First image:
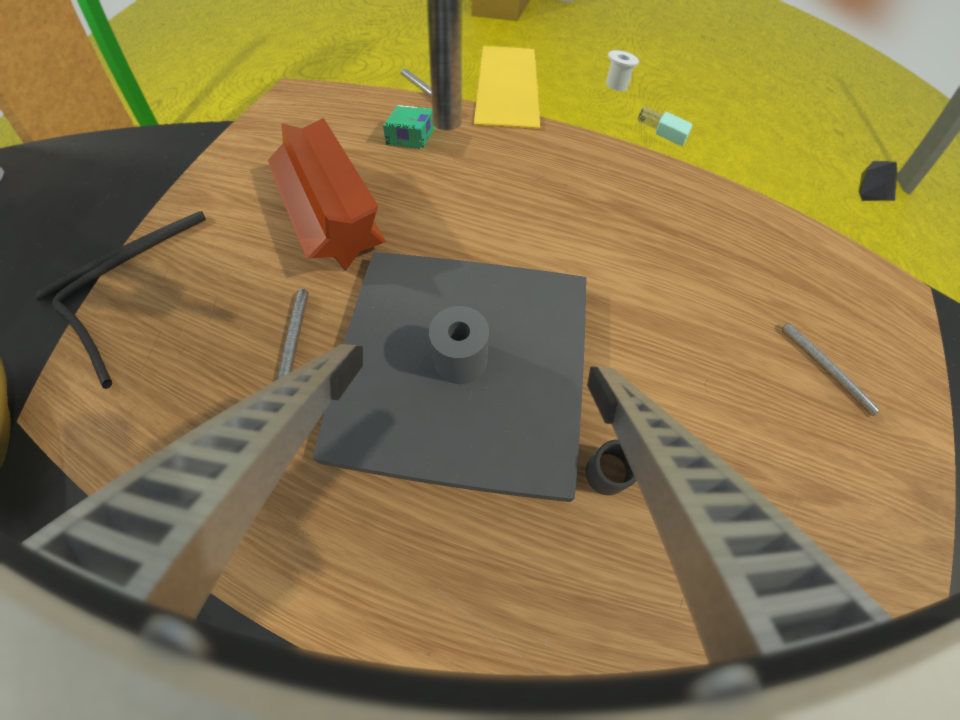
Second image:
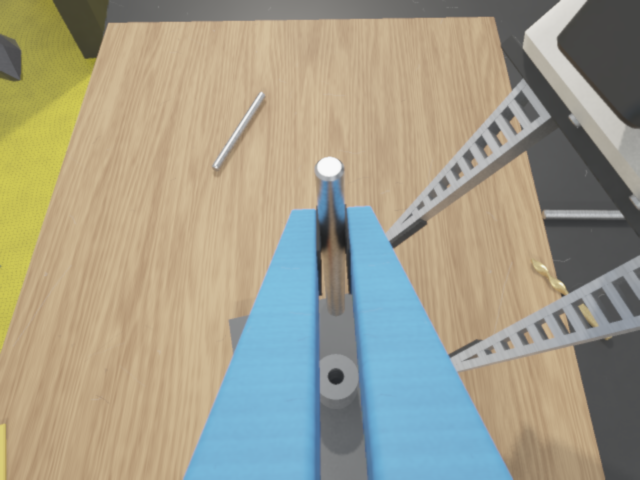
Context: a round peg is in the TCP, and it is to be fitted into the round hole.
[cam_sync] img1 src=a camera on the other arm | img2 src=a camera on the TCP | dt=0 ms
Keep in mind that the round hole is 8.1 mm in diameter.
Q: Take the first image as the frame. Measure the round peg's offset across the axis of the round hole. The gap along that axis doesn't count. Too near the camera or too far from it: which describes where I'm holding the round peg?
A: Too near the camera.
